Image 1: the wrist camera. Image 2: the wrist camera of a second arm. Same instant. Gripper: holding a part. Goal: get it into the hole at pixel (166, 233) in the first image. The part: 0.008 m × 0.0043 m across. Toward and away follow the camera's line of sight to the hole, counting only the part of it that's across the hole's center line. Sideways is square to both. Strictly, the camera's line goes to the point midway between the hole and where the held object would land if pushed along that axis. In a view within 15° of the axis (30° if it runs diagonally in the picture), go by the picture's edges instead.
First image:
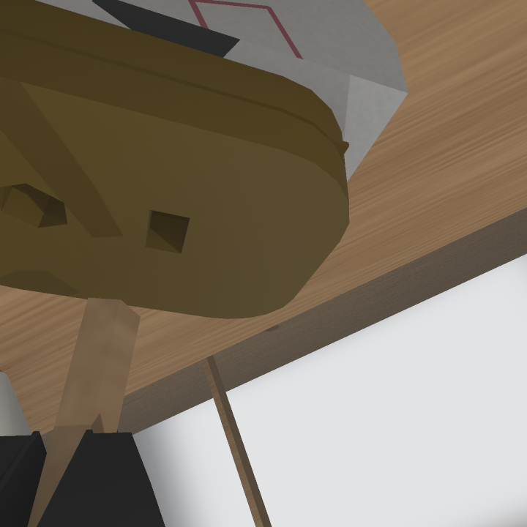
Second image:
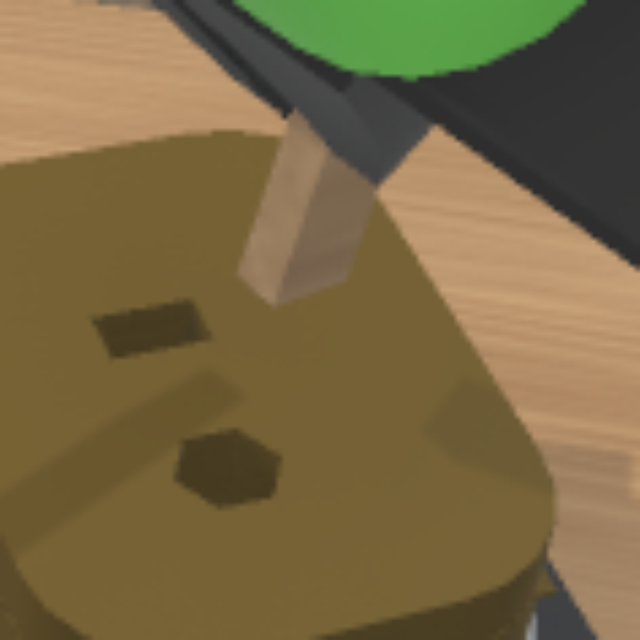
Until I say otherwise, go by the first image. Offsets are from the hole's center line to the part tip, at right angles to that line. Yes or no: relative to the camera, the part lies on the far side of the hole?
Yes
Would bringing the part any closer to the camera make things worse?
No
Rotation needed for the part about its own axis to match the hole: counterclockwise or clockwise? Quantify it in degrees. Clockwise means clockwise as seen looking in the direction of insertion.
clockwise, 19 degrees
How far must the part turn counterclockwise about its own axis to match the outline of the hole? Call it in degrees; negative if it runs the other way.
-19
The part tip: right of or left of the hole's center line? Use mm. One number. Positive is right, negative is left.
-4.3
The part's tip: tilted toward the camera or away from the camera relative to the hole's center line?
toward
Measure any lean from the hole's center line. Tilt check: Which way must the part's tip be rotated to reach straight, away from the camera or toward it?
The tip must be rotated 10° away from the camera.
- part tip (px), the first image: (115, 307)
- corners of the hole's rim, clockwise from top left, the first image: (149, 209), (189, 218), (181, 253), (145, 247)
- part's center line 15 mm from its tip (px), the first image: (88, 424)
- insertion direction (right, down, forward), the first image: [0.02, -0.84, 0.54]
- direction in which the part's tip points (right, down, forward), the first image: [0.08, -0.92, 0.39]
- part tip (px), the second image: (291, 277)
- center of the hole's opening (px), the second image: (152, 328)
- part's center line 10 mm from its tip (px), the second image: (326, 178)
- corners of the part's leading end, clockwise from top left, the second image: (236, 273), (309, 248), (345, 280), (272, 307)
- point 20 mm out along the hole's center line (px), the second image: (173, 135)
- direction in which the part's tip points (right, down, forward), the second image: [-0.32, 0.75, 0.58]
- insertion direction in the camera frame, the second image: [-0.17, 0.73, 0.66]
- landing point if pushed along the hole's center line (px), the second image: (281, 346)
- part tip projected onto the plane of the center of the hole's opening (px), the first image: (127, 261)
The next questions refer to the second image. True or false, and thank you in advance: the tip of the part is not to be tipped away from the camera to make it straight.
False
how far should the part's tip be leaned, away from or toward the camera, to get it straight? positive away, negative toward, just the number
+4°
